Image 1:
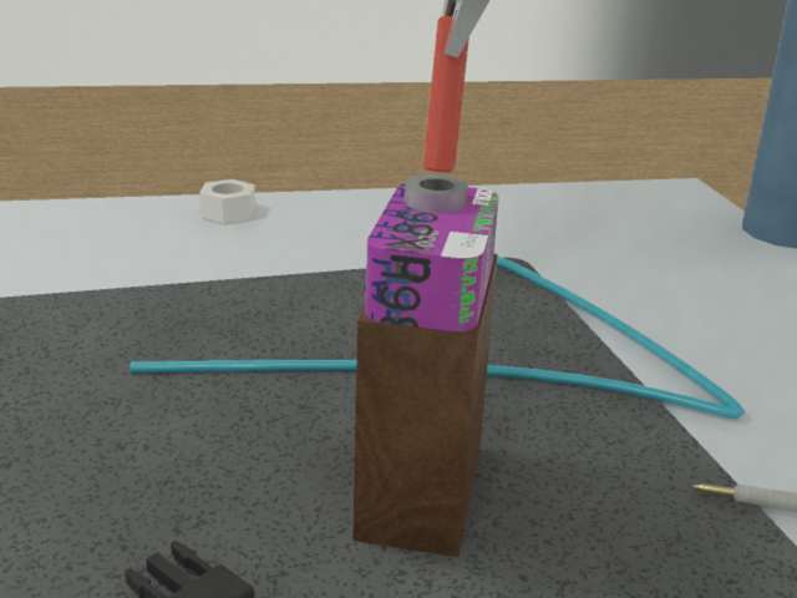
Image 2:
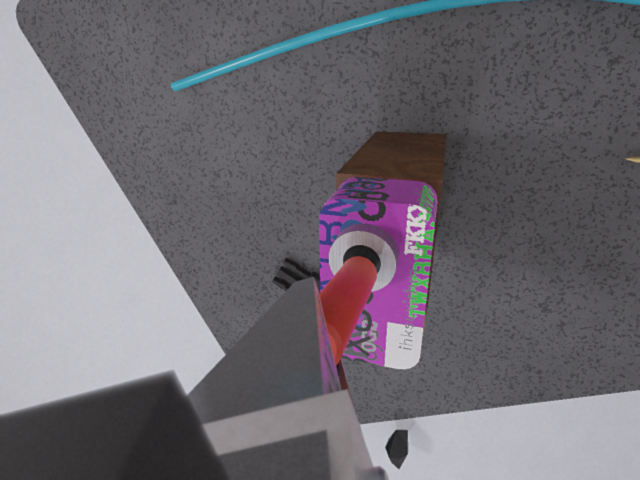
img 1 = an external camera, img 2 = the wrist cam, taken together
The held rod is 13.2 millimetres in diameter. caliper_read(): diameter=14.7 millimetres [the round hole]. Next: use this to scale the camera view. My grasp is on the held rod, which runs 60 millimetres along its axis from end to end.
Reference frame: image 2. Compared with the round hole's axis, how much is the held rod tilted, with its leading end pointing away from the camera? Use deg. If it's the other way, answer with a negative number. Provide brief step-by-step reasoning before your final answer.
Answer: Leading end at (359, 273)
30 mm back along its center line: (341, 301)
If it were straight, that would be at (339, 320)
The difference has a component of 17.2 px closer to the camera
At about 2.7 px/mm, that's 17.2 / 2.7 = 6.4 mm
Its rear end leans asin(6.4 / 30) = 12° that way, so its leading end points farther from the camera
So: +12
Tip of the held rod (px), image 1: (438, 170)
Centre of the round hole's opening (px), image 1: (436, 184)
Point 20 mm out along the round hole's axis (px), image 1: (439, 137)
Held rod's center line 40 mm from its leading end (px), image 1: (449, 69)
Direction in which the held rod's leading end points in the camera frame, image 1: [-0.09, 0.97, 0.24]
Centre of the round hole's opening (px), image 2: (361, 262)
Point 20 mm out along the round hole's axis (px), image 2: (349, 289)
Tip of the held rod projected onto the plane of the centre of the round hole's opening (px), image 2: (362, 265)
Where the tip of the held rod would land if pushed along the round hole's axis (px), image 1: (437, 185)

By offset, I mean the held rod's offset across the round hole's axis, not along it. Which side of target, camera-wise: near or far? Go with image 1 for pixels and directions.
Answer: Near.
